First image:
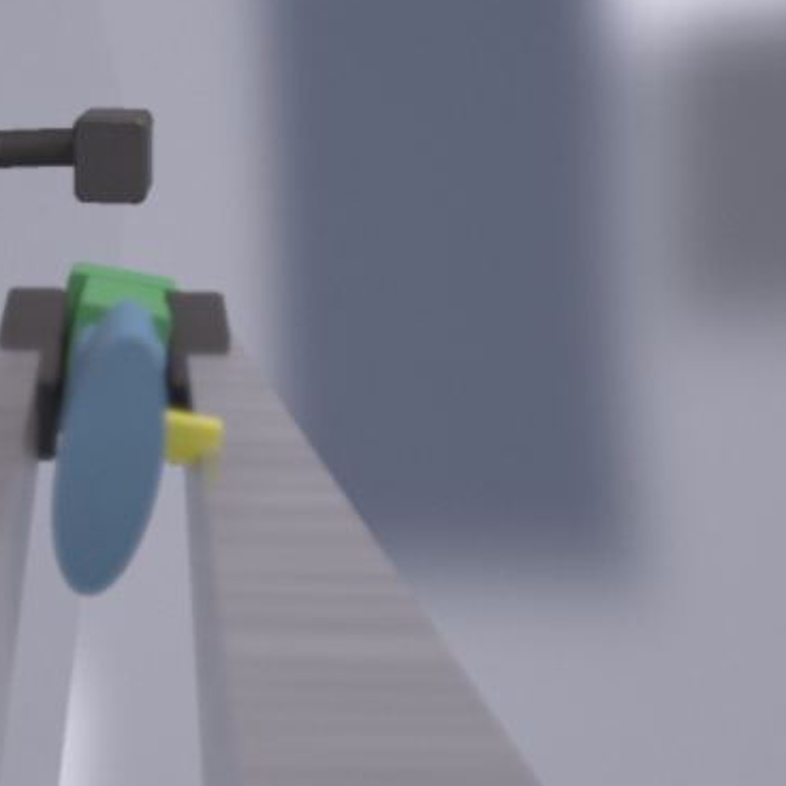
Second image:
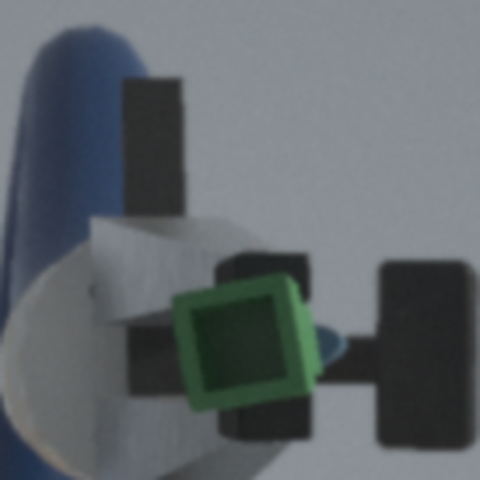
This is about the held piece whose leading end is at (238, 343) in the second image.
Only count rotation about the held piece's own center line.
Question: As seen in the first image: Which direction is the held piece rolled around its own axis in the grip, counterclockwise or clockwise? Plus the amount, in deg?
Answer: 9.0° clockwise
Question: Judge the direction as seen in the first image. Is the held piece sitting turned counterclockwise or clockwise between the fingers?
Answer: Clockwise
